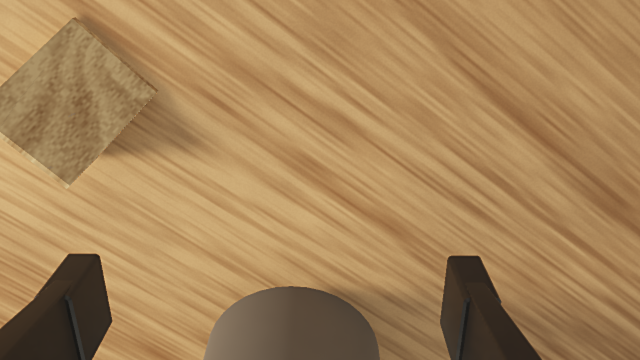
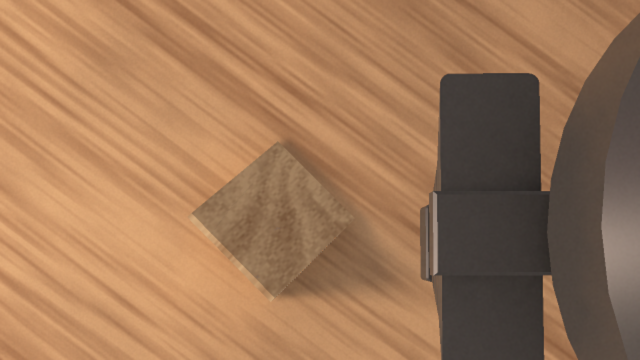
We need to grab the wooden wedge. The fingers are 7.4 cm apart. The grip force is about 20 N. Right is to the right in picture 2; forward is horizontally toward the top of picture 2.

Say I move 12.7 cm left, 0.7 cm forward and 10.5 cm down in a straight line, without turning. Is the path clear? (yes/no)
no
